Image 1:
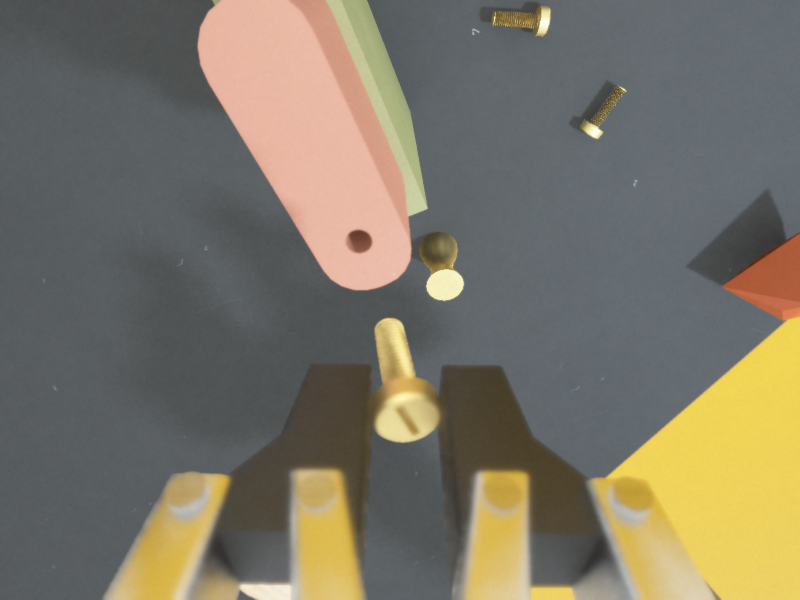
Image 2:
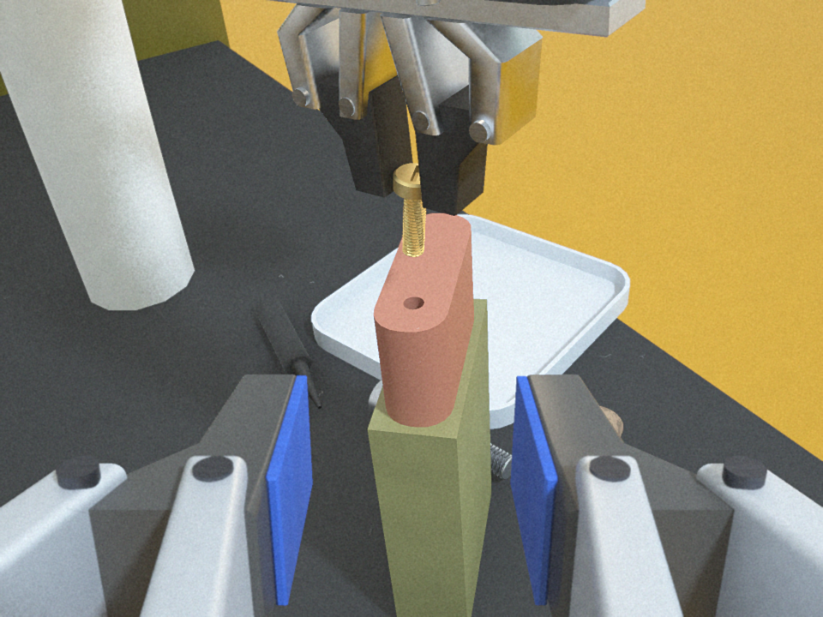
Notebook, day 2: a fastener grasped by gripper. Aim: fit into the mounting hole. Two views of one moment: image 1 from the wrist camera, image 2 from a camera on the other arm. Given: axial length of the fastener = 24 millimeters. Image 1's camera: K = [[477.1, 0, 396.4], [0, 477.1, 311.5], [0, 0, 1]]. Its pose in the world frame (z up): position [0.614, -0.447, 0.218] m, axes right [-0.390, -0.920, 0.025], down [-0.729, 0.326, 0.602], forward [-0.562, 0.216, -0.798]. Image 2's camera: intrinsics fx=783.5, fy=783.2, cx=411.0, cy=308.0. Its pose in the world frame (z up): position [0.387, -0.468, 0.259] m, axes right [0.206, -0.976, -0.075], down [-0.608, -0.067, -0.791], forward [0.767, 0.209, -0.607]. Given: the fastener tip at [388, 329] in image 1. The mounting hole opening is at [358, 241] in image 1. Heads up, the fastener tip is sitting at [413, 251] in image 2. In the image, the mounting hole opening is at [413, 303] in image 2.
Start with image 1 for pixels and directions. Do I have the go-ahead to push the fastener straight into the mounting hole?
No. Swing the fastener's tail end 7° to the left, pivoting on its tip. Move the fastener 7.0 mm to the left and 6.2 mm toward the viewer. Then slide it straight in.
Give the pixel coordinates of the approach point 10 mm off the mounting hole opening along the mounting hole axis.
[357, 263]
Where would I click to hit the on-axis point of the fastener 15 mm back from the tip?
[399, 381]
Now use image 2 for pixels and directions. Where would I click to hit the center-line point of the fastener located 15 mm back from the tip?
[414, 204]
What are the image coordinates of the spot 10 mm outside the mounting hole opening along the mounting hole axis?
[411, 275]
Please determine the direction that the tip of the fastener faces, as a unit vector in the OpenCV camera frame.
[-0.03, 0.76, 0.65]
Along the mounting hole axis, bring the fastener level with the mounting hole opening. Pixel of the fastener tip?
[419, 322]
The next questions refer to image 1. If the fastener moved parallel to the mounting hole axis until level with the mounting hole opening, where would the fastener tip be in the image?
[387, 265]
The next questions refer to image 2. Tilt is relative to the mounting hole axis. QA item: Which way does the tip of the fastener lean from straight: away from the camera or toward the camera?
The tip leans 4° away from the camera.
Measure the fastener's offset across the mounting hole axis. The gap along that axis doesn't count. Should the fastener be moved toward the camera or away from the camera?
away from the camera
